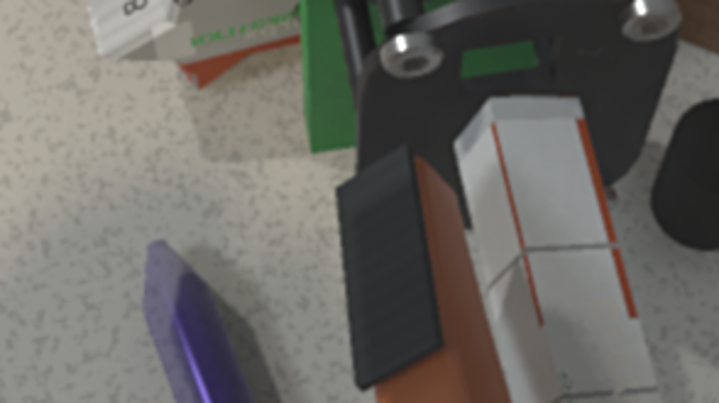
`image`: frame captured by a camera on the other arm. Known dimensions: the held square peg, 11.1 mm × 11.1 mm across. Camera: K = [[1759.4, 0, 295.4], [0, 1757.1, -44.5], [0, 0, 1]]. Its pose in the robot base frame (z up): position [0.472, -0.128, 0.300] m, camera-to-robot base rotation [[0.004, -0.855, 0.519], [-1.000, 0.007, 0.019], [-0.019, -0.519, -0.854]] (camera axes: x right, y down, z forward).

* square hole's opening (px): (509, 67)
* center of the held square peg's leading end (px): (514, 116)
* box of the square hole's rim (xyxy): [457, 36, 563, 97]
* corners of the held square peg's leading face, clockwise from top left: (490, 97), (570, 95), (536, 134), (459, 136)
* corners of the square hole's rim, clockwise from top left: (464, 51), (563, 36), (553, 82), (457, 97)
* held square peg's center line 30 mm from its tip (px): (577, 369)
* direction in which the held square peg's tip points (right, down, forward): [-0.16, -0.85, 0.50]
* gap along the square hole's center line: 0.59 cm
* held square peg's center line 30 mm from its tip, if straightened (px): (577, 367)
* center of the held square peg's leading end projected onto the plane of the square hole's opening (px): (503, 71)
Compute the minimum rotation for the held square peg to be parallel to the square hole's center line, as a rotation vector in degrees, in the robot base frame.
[0, 1, 0]
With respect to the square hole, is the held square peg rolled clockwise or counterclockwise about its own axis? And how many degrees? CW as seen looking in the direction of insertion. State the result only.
clockwise, 17 degrees
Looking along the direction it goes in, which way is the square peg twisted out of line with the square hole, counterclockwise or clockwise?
It's twisted 17° clockwise out of line.
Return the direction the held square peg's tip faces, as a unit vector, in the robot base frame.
[0.99, 0.17, 0.02]
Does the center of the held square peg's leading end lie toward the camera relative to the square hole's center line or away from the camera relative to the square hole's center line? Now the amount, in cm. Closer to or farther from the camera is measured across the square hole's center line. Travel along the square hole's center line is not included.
away, 0.07 cm
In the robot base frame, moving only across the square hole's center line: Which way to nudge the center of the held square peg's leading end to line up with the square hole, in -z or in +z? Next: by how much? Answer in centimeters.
+z, 0.09 cm
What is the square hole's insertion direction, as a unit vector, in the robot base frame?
[0.99, 0.16, 0.00]
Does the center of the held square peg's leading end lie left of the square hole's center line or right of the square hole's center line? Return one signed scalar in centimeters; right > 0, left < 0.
-0.09
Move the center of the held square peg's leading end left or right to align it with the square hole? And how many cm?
right, 0.09 cm
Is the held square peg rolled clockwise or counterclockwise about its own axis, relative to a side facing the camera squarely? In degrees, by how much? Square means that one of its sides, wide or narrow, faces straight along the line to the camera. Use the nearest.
clockwise, 28 degrees
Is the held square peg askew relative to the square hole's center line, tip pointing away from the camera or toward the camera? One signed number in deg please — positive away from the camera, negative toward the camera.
-1
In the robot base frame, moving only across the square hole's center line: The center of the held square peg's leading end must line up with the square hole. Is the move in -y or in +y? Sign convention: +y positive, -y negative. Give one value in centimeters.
-0.07
